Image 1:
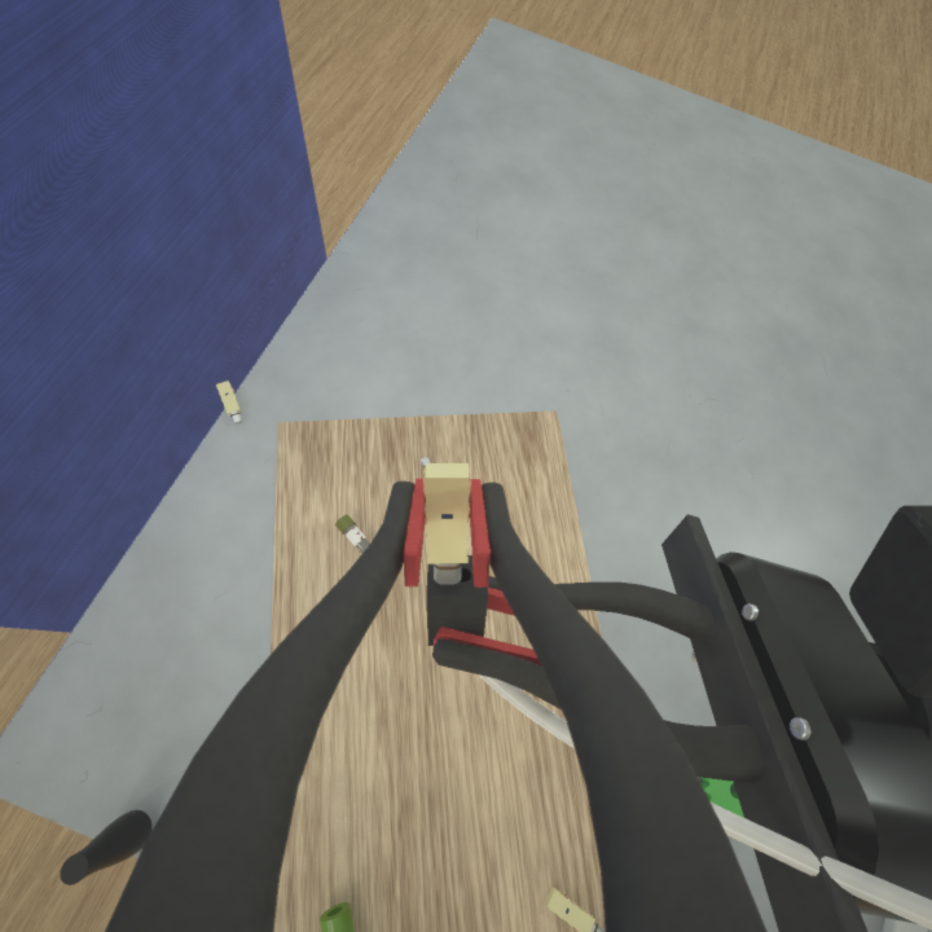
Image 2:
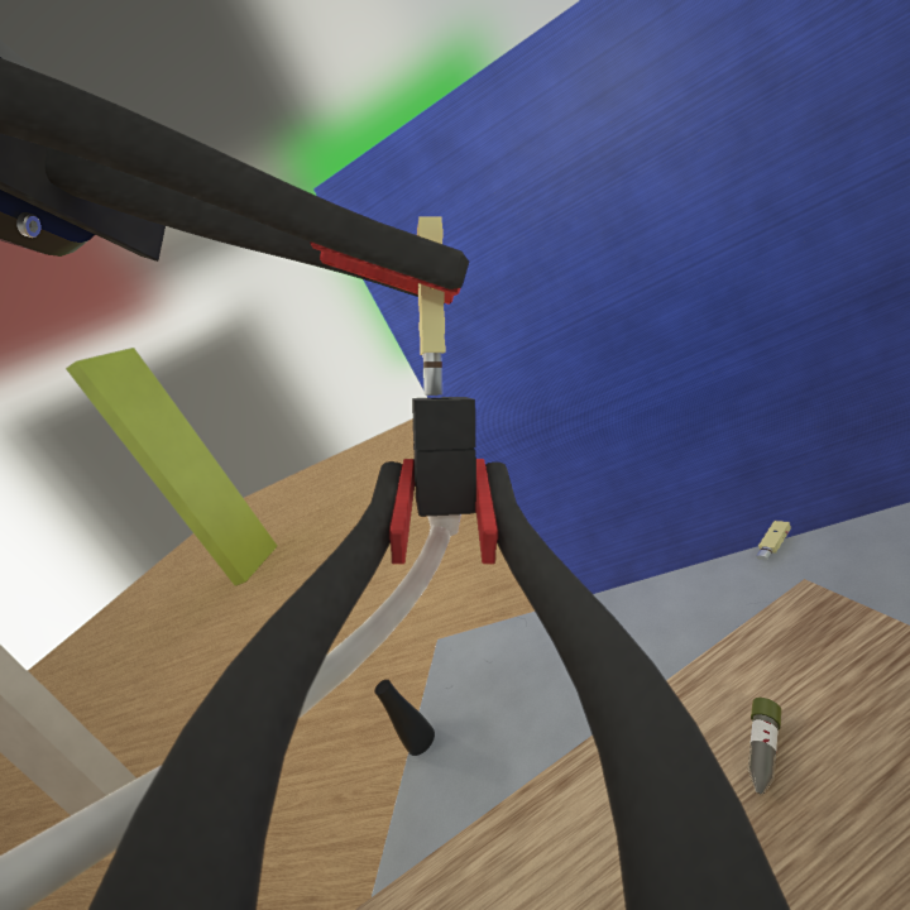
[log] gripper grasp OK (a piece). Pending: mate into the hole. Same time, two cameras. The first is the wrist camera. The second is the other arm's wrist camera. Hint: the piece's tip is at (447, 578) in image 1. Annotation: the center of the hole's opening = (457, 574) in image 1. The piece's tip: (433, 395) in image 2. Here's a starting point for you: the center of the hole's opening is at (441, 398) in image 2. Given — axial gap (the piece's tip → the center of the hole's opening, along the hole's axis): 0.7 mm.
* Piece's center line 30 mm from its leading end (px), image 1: (447, 490)
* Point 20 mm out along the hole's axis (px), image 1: (459, 520)
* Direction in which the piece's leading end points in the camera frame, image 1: [-0.02, 0.76, 0.65]
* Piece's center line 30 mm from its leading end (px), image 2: (429, 251)
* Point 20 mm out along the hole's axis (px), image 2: (439, 302)
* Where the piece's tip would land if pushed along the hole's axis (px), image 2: (433, 398)
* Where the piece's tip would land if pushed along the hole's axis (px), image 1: (447, 579)

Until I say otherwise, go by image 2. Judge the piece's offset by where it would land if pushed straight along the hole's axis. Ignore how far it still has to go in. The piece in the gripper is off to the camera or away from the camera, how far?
Away from the camera, 2.3 mm.

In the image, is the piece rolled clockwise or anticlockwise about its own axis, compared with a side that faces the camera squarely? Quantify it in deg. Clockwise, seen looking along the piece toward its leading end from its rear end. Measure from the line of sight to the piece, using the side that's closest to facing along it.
Anticlockwise, 5°

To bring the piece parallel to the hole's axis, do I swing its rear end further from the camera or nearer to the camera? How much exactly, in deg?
Nearer, 1°

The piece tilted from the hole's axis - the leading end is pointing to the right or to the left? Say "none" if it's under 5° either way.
none
